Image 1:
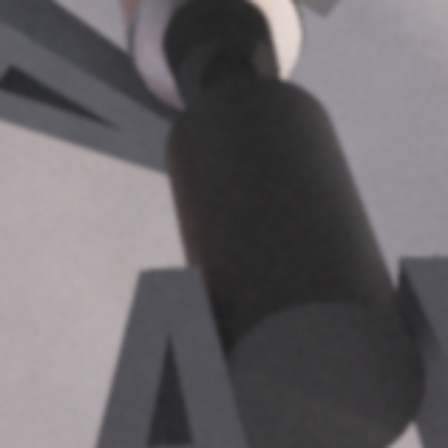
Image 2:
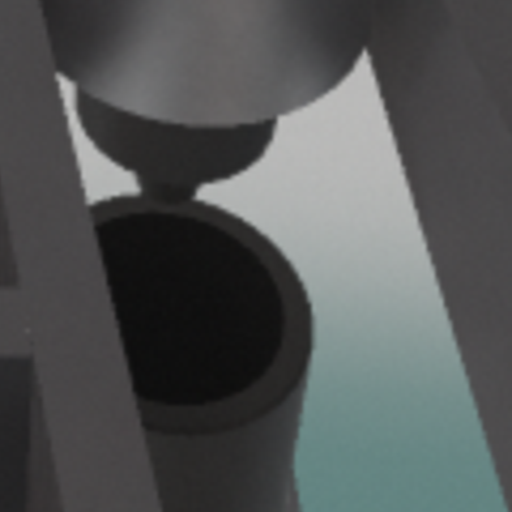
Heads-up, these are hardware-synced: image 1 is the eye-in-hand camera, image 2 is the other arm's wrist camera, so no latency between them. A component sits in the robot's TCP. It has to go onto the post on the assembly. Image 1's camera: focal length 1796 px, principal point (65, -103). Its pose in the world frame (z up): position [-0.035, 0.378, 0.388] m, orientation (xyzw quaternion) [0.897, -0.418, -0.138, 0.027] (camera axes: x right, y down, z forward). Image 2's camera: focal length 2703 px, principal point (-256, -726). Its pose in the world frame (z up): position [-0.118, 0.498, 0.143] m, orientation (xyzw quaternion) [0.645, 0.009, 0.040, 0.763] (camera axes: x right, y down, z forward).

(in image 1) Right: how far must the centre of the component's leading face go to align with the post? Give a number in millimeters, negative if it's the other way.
0
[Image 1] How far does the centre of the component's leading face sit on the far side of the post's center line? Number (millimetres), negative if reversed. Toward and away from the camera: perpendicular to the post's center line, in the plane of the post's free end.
-1
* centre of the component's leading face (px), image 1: (250, 150)
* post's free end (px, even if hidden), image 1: (237, 108)
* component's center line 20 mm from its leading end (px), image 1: (287, 276)
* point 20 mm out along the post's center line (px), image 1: (271, 220)
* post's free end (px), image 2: (167, 178)
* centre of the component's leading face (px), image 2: (168, 305)
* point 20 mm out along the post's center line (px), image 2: (143, 414)
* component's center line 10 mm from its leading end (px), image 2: (153, 419)
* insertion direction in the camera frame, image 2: [-0.01, -0.86, -0.51]
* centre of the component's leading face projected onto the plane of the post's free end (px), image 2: (180, 188)
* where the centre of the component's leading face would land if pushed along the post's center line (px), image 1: (235, 100)
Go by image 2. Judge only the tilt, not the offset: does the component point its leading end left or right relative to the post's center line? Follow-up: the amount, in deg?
1° right
